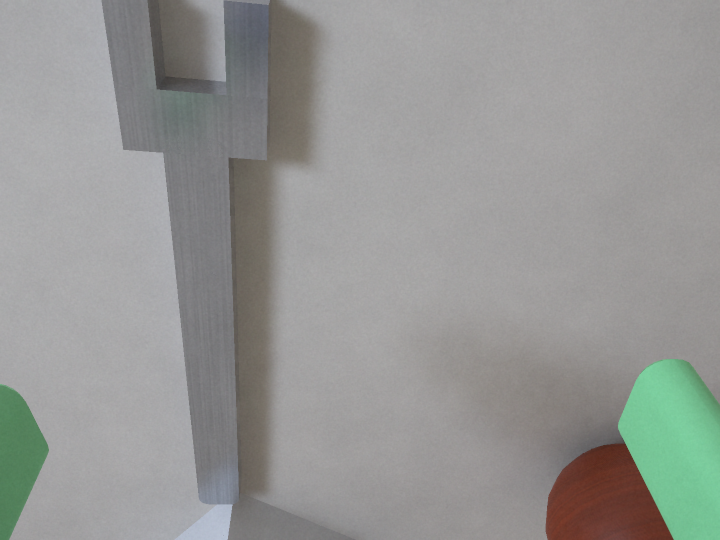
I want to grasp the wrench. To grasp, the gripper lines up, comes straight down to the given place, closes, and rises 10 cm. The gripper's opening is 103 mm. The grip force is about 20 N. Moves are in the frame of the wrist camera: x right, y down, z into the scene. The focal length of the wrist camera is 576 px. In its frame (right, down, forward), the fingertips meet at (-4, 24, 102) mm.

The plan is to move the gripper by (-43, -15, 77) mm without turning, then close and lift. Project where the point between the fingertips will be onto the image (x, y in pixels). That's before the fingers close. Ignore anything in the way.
(208, 300)

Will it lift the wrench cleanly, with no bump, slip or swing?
Yes

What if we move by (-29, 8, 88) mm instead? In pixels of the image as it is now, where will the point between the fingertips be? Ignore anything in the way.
(259, 368)

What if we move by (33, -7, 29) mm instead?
(490, 344)

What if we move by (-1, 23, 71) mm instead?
(345, 428)

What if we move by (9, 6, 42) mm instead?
(380, 391)

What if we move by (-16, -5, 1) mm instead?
(250, 379)
